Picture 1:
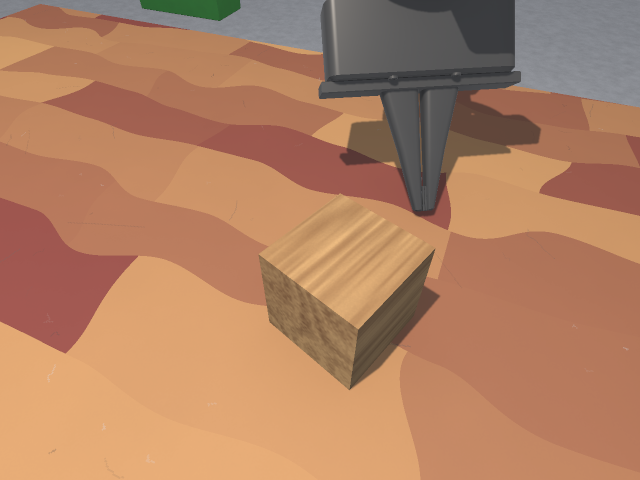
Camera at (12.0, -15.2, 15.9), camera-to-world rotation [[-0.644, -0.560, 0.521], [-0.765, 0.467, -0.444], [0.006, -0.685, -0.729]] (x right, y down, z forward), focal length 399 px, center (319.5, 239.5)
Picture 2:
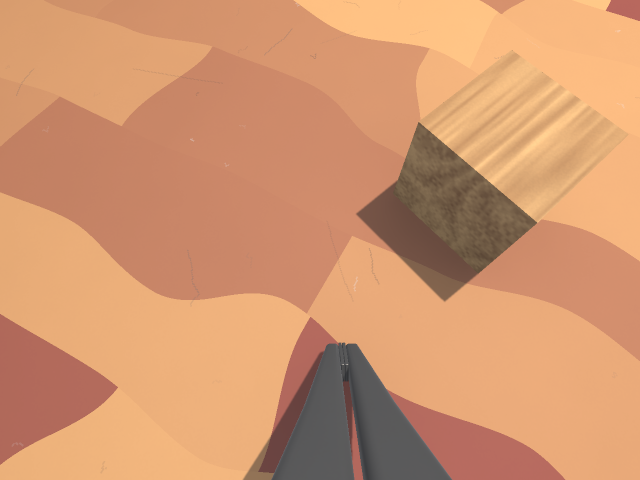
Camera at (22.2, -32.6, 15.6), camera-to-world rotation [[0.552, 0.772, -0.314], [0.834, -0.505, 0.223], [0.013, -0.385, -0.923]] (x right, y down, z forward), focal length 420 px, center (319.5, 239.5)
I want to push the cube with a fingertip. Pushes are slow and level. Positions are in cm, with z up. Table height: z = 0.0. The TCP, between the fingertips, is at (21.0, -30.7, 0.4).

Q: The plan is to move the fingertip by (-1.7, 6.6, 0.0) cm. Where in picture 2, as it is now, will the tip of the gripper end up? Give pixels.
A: (452, 220)

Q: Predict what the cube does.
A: It slides along with almost no turn.

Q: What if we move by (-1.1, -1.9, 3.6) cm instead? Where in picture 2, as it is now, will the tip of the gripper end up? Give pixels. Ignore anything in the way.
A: (271, 337)
